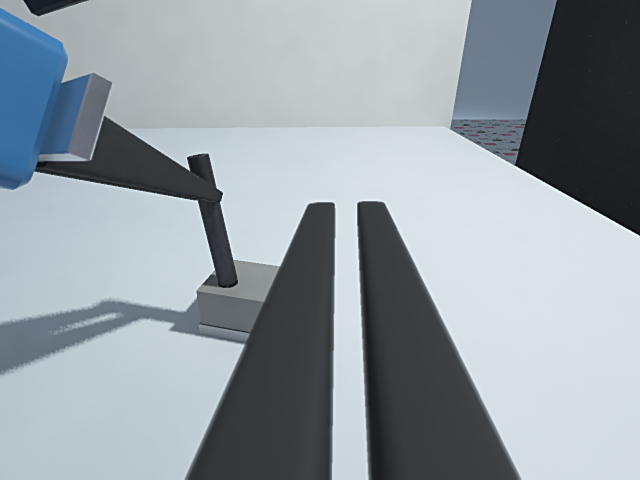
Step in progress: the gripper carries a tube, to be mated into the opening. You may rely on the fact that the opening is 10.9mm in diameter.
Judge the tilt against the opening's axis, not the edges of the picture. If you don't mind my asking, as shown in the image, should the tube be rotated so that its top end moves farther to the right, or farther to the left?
Its top end should move 6° farther to the right.
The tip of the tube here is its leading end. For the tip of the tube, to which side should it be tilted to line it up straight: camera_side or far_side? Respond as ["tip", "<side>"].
["tip", "far_side"]
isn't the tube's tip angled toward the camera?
yes
